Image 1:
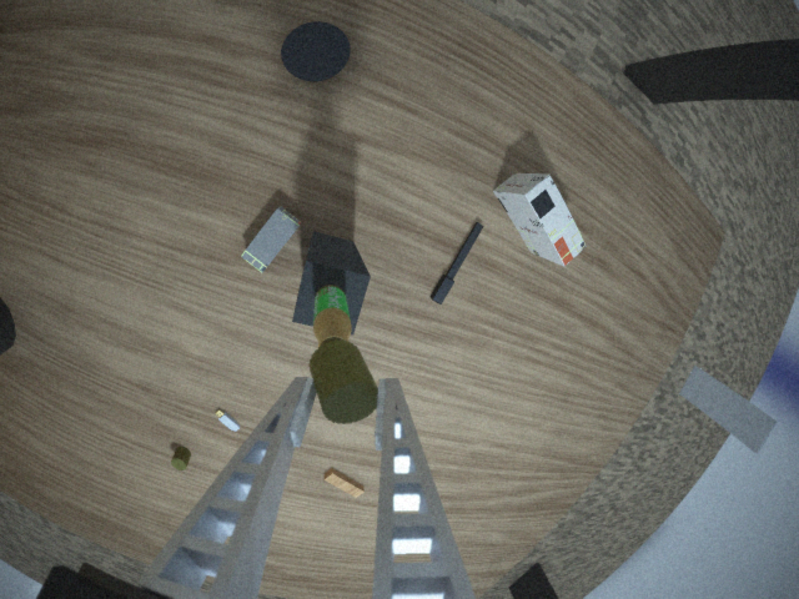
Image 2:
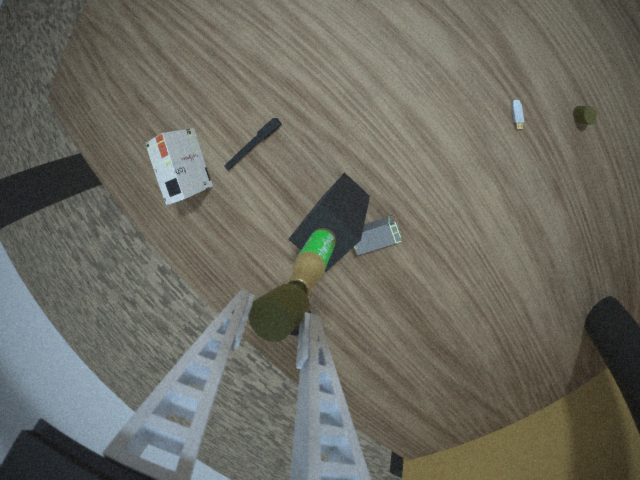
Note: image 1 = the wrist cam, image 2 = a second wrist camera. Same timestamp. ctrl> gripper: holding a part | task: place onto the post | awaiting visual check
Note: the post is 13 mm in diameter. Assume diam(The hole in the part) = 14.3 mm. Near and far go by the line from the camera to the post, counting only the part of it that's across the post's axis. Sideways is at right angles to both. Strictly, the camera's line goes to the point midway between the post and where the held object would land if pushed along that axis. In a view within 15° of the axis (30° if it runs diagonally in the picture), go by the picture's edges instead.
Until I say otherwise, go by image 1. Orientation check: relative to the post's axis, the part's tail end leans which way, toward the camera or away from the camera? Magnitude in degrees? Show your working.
If it were straight, the part would be seen about 29° from end-on
It's seen about 43° from end-on
Its tail end leans 43 - 29 = 14° away from the camera, so its leading end points toward the camera
=> away, 14°
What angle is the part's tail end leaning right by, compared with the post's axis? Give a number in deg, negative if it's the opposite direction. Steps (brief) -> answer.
Leading end at [335, 361]
20 mm back along its center line: [350, 399]
If it were straight, that would be at [337, 390]
The difference has a component of 11.8 px right
At about 3.03 px/mm, that's 11.8 / 3.03 = 3.9 mm
Its tail end leans asin(3.9 / 20) = 11° that way, so its leading end points left
=> 11
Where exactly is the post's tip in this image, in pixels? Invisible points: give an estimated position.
[334, 351]
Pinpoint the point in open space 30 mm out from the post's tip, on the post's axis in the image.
[337, 392]
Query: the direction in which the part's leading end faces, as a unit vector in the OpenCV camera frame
[-0.36, -0.52, 0.78]
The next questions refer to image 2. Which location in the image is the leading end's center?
[290, 303]
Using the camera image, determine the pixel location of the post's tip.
[297, 289]
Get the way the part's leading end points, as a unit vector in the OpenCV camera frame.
[0.32, -0.13, 0.94]
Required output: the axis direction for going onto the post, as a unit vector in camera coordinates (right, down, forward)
[0.24, -0.41, 0.88]
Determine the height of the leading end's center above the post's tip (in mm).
10.8 mm
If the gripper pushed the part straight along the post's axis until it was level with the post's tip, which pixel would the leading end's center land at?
[296, 291]
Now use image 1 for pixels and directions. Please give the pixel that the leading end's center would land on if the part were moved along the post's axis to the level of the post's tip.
[334, 348]
